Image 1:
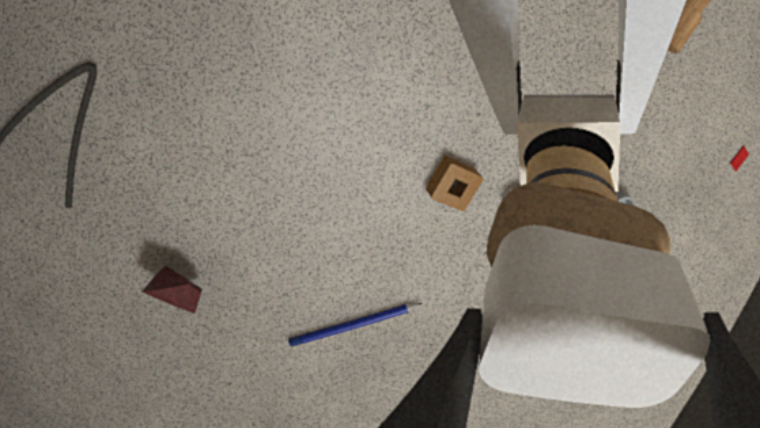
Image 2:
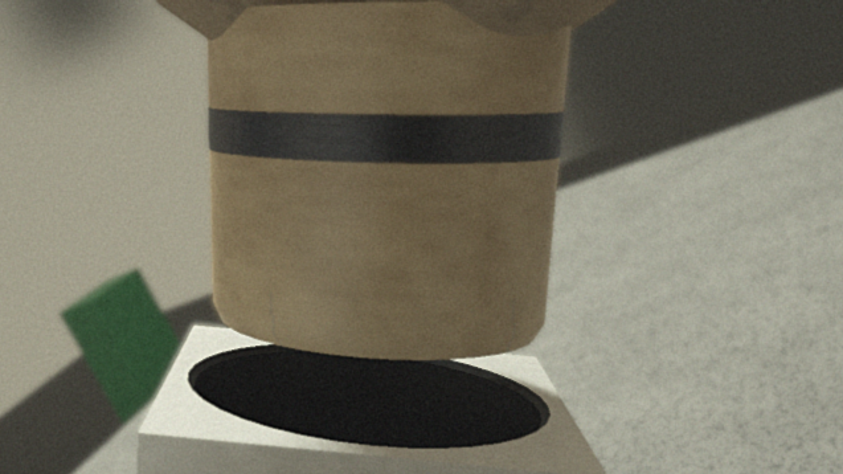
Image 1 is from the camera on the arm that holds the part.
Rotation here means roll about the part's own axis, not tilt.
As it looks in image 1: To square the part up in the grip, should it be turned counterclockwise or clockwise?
Counterclockwise
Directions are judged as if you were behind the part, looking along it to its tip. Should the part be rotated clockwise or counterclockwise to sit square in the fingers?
Counterclockwise
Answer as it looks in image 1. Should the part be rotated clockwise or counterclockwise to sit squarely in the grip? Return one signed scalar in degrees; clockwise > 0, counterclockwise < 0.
-20
